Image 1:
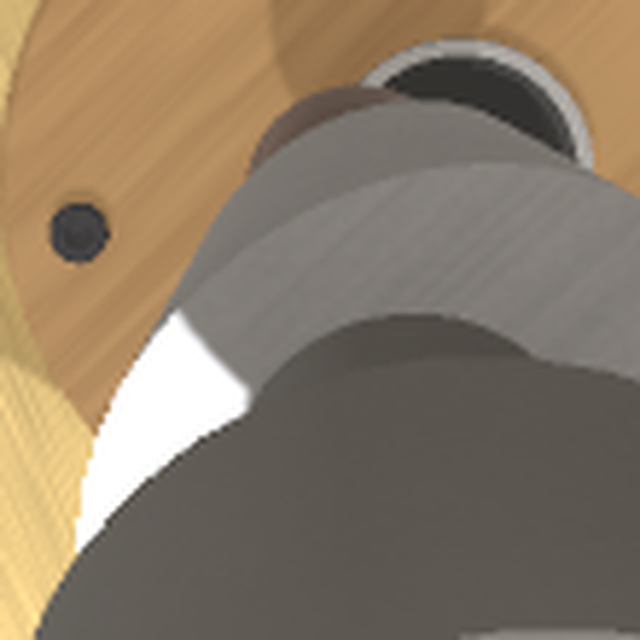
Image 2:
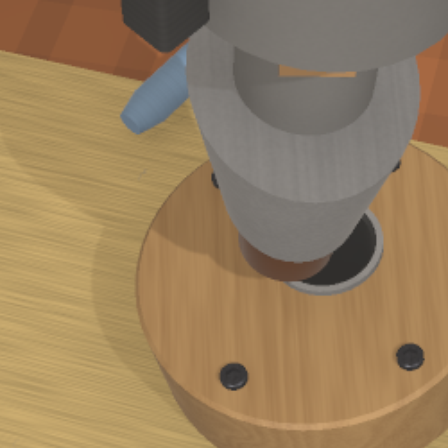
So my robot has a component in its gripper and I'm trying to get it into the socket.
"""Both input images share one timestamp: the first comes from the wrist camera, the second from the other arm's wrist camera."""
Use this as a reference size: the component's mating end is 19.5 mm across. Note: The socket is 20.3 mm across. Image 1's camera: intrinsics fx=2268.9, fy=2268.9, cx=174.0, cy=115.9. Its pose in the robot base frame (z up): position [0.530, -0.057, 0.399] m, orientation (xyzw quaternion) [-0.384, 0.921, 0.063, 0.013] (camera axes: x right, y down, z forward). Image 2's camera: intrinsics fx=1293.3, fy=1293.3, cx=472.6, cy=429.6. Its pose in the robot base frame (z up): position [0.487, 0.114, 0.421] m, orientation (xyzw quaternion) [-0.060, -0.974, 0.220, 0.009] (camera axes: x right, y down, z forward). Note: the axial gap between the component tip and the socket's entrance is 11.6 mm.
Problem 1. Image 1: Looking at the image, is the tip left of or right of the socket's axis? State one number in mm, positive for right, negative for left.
-10
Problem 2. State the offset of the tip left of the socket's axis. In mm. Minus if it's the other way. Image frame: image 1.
10
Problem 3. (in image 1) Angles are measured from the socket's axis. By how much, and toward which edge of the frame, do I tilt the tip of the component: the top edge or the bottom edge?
12° toward the bottom edge
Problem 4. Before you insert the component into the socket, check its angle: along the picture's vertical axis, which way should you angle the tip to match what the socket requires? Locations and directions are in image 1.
Down
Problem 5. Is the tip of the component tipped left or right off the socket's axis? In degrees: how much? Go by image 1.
Left, 3°
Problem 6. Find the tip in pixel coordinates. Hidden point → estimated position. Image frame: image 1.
(354, 185)
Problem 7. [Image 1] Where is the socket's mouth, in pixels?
(459, 172)
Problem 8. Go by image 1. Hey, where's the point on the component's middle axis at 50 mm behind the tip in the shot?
(400, 430)
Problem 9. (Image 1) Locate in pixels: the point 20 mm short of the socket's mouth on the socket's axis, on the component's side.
(471, 203)
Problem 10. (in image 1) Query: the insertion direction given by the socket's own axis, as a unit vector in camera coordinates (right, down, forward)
[0.07, -0.11, 0.99]
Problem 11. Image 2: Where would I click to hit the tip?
(286, 241)
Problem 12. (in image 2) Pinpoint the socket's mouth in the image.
(325, 241)
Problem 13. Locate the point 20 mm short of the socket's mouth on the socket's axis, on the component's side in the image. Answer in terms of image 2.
(313, 186)
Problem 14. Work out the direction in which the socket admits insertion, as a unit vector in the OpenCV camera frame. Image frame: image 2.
[0.01, 0.43, 0.90]
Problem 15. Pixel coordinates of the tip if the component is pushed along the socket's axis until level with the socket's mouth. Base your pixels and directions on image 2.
(293, 271)
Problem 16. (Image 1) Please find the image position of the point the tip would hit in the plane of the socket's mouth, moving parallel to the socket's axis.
(353, 169)
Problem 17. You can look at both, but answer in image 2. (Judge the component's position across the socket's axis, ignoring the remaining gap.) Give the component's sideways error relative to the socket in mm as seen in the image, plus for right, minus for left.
-8 mm
